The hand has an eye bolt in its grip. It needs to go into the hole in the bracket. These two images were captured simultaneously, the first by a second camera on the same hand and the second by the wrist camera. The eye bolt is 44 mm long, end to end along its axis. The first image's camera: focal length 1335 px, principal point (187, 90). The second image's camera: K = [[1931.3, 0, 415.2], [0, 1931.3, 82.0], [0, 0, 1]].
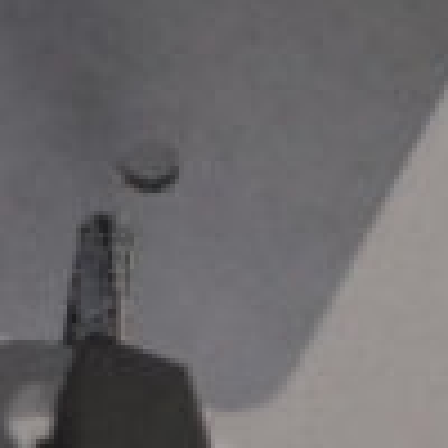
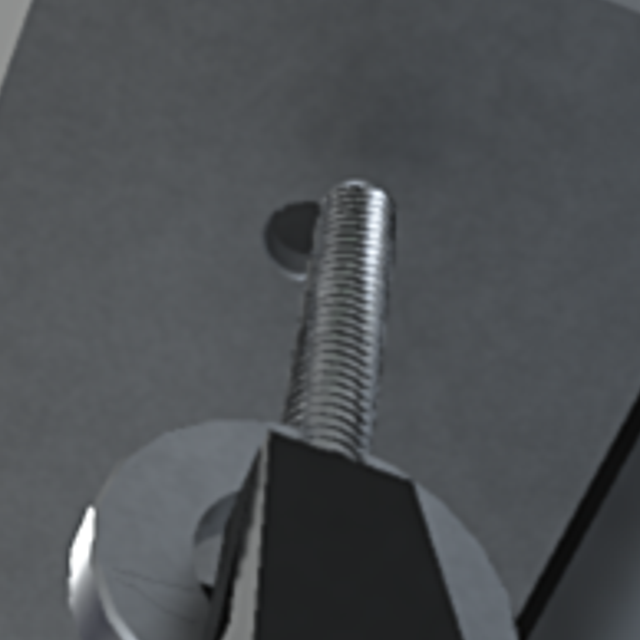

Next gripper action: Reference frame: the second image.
Tilt the eye bolt's rear end 4 degrees toward the camera, pivoting on its tip. Shift the eye bolt 3.0 mm left and 4.8 mm away from the camera. Then push it straight in.
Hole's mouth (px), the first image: (148, 168)
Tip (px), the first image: (106, 233)
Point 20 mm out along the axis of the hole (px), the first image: (135, 283)
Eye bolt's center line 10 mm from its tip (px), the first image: (100, 285)
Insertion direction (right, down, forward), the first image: [0.02, -0.40, 0.92]
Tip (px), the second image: (358, 213)
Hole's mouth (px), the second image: (307, 241)
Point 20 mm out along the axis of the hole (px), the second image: (279, 413)
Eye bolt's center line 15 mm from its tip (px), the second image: (337, 357)
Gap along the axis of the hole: 4.5 mm
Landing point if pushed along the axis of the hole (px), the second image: (362, 181)
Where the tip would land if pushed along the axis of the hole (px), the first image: (110, 209)

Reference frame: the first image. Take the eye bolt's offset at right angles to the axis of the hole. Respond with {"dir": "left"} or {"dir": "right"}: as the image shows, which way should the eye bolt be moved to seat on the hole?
{"dir": "right"}

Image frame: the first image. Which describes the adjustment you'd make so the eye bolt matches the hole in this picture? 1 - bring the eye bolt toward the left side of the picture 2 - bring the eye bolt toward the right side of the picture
2
